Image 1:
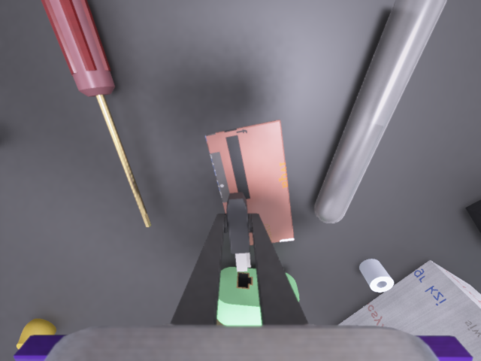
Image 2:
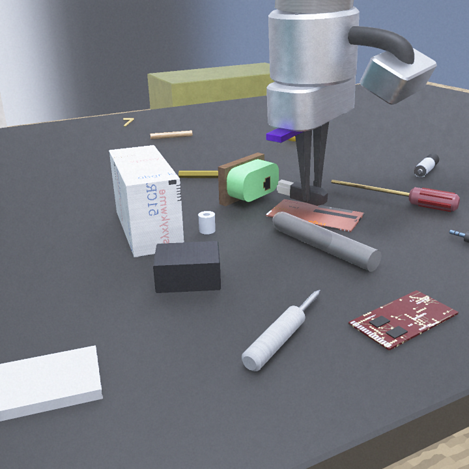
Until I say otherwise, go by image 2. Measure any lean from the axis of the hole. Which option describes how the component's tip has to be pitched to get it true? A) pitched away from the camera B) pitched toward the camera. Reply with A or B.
A
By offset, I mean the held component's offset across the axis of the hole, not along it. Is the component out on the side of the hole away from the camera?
Yes
